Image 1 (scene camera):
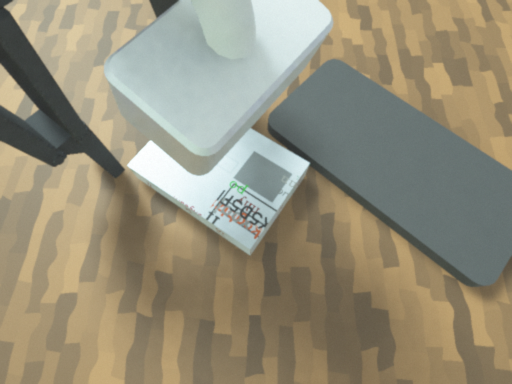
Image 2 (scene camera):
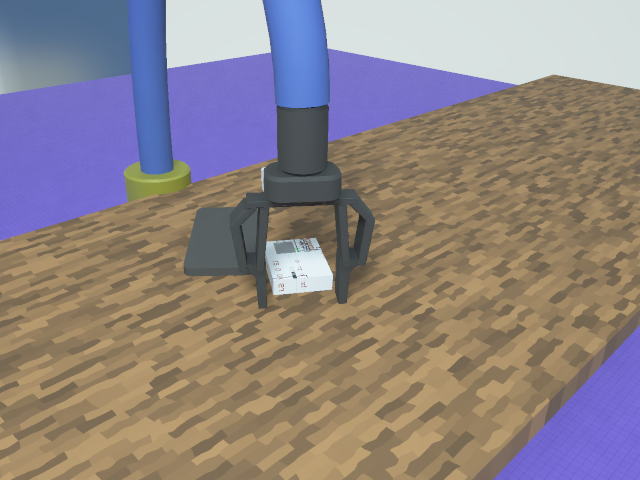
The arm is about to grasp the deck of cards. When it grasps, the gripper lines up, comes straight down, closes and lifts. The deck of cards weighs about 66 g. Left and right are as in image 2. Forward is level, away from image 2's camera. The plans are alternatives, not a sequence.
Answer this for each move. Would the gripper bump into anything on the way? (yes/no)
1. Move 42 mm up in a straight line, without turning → no
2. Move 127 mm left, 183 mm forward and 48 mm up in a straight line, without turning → yes
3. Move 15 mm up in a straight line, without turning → no
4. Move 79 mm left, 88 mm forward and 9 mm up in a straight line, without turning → yes
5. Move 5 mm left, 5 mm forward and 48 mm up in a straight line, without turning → no
